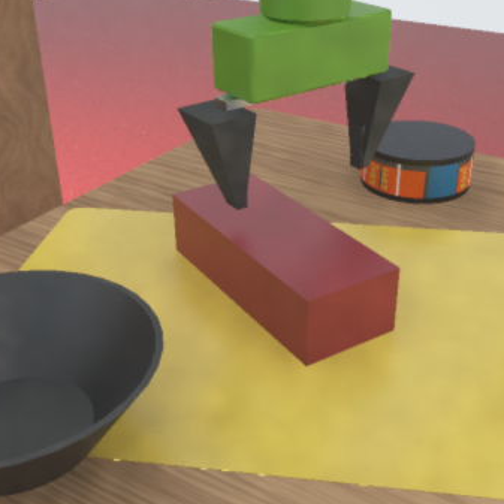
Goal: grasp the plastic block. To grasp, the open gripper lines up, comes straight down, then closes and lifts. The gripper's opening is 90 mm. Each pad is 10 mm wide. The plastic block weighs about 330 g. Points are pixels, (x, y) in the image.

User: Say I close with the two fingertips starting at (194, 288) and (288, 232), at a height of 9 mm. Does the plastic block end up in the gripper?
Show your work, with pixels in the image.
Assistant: Way in: clear.
The fingers overlap it by 31 mm from their tips.
Width at the pads: 64 mm
Once gripped, the pads press on it about 15° from head-on.
Weight: about 330 g
Center of mass: (275, 257), 27 mm horizontally from the middle of where it's gripped
The pads can hold that.
Answer: Yes.
